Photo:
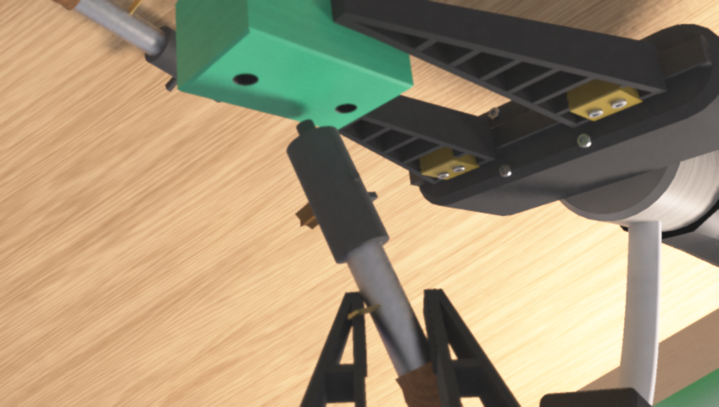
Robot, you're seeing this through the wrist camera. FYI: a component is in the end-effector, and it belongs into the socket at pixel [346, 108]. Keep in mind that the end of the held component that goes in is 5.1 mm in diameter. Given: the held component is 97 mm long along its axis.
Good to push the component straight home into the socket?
No. Tilt the component's rear end 18° left and 2° away from the camera, pivoting on its tip. Shift the component 11.8 mm right and 2.4 mm toward the camera. Then guide it straight in.
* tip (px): (304, 124)
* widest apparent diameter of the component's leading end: 19 px
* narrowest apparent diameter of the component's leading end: 8 px
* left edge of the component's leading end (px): (295, 127)
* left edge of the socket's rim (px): (335, 109)
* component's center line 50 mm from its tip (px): (380, 288)
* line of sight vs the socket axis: 65°
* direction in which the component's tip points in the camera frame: [-0.41, -0.86, 0.29]
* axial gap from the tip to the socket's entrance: 2.4 mm
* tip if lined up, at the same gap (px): (346, 116)
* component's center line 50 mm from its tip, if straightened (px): (320, 306)
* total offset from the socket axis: 12.0 mm
